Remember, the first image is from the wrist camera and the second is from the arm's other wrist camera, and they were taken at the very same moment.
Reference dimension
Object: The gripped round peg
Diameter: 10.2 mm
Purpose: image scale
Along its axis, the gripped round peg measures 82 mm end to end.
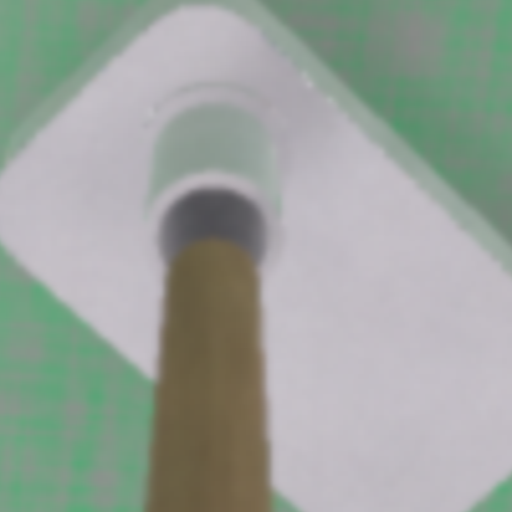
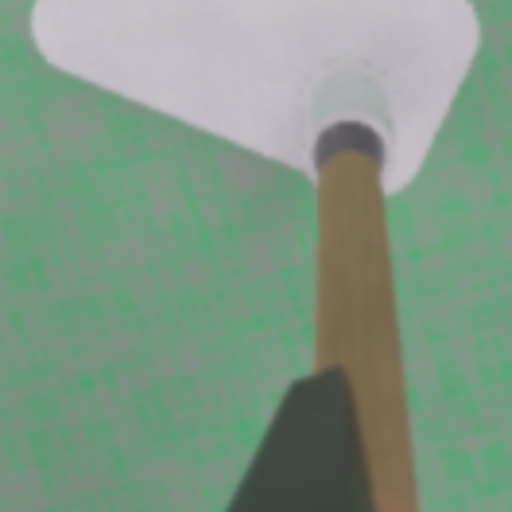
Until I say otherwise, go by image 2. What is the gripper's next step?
It's lined up and straight, so slide it straight in.
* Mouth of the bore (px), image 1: [213, 238]
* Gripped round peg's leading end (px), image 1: [212, 283]
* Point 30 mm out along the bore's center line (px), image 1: [211, 377]
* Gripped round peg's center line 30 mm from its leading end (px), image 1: [210, 446]
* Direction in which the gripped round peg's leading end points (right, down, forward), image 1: [-0.04, -0.23, 0.97]
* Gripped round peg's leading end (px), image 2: [350, 180]
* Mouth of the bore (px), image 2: [349, 155]
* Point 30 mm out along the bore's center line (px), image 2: [352, 231]
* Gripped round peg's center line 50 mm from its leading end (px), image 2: [357, 348]
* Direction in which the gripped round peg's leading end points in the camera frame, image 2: [0.01, -0.24, 0.97]
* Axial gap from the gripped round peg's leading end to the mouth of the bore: 11.1 mm
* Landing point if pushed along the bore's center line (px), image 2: [349, 155]
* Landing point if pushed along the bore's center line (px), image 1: [213, 238]
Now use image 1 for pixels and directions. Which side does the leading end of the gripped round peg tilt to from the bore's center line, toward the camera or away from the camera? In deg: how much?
0 deg
